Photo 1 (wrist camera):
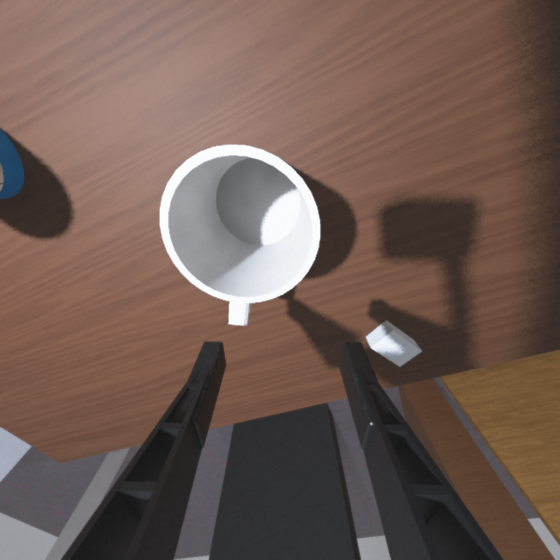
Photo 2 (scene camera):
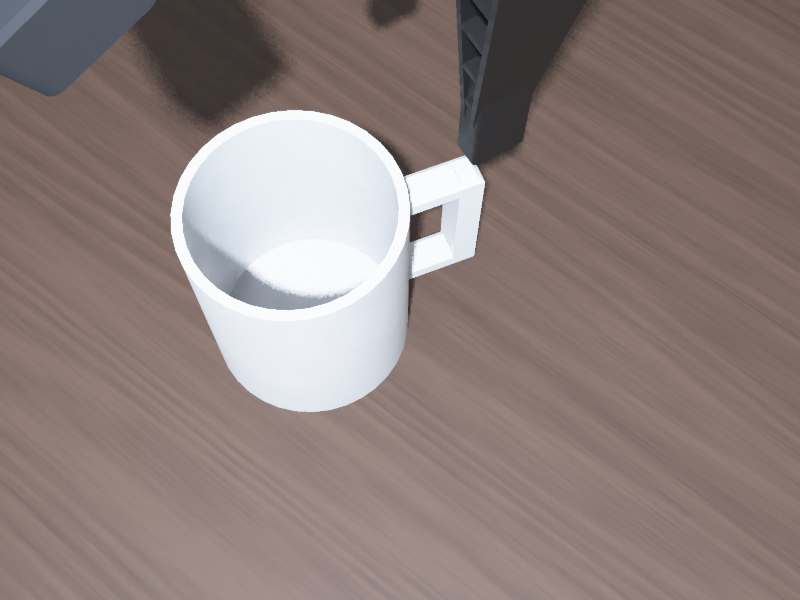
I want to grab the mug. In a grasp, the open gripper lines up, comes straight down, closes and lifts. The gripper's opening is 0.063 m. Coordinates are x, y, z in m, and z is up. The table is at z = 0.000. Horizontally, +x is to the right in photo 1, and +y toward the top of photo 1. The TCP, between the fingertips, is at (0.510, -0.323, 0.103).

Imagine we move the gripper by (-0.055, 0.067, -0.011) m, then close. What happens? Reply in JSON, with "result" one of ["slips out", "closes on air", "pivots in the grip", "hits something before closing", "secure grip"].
{"result": "closes on air"}

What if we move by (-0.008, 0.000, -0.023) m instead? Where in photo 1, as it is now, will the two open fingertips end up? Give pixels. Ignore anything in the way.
(221, 327) and (320, 327)

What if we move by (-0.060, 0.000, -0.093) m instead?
(182, 276) and (251, 276)
